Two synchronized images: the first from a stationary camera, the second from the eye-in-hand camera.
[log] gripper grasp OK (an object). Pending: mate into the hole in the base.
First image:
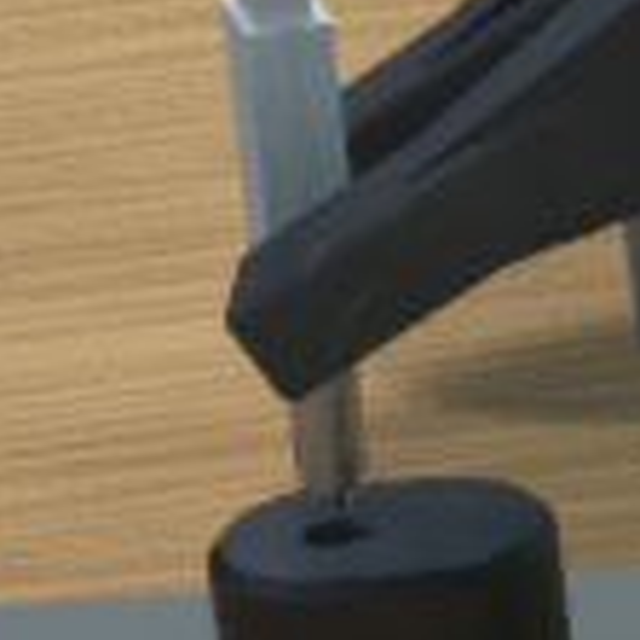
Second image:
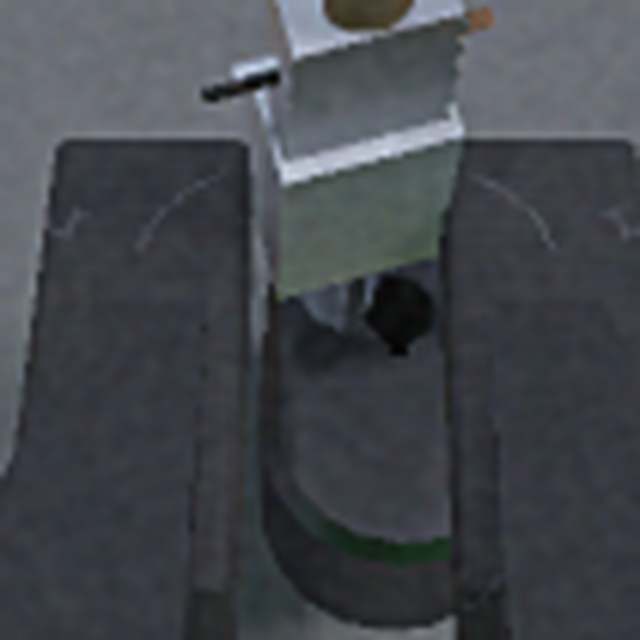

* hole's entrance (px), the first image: (332, 533)
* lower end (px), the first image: (331, 503)
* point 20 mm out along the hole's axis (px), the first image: (292, 248)
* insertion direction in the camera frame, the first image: [0.12, 0.89, 0.44]
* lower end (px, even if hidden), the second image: (336, 302)
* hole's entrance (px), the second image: (398, 310)
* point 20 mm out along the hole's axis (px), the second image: (414, 197)
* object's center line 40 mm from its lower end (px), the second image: (363, 56)
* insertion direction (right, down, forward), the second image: [-0.02, 0.47, 0.88]
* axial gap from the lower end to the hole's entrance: 3.8 mm
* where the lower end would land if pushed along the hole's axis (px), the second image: (334, 321)
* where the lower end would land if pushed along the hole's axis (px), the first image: (338, 557)
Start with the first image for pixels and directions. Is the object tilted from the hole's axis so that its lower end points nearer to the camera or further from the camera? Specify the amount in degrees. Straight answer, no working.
0 degrees
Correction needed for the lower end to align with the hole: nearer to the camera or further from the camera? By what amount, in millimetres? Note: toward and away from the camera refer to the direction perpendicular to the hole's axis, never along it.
further, 3.9 mm
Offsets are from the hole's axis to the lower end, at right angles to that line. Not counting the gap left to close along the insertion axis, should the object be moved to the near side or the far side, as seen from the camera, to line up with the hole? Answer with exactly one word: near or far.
far
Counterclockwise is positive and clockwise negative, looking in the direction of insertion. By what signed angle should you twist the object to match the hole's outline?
-19°
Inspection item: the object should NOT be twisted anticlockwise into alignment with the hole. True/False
True
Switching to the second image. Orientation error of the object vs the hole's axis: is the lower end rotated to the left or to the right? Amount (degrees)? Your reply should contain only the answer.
left, 1 degree
